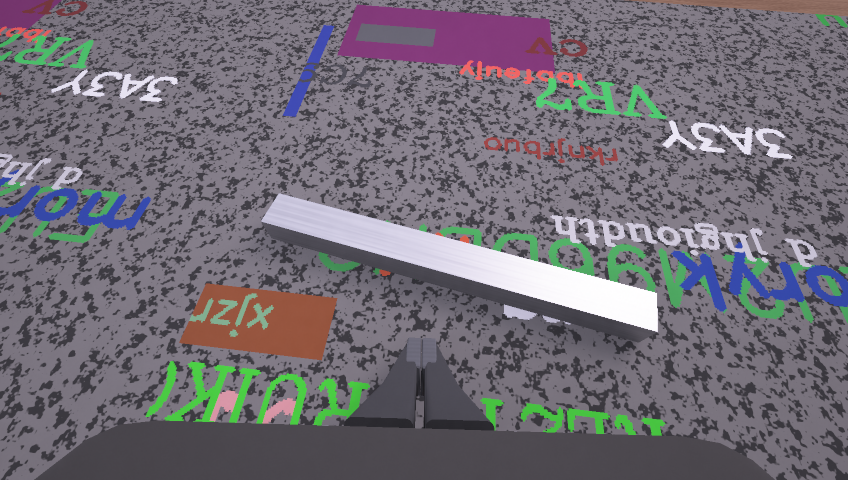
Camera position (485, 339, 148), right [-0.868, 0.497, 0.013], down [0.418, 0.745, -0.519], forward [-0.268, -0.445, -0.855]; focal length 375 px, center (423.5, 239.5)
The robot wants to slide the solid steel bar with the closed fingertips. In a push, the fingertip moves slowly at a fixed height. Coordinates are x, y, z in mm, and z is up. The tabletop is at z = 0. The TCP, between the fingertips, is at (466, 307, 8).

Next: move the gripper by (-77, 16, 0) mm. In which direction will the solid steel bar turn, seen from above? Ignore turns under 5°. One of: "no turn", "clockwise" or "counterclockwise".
counterclockwise

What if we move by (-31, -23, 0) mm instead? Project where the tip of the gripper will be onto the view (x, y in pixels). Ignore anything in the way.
(458, 266)

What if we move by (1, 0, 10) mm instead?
(417, 343)
